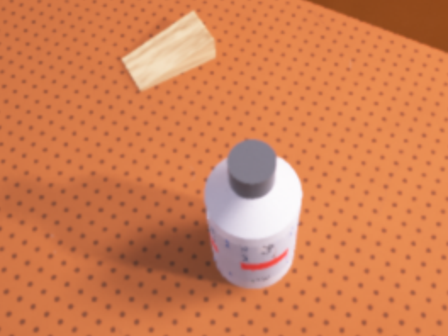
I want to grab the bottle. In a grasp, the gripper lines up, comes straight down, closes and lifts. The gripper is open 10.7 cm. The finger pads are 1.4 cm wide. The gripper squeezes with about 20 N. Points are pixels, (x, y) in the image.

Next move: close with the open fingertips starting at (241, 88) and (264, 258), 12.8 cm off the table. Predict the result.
It's held firmly, and lifts cleanly.
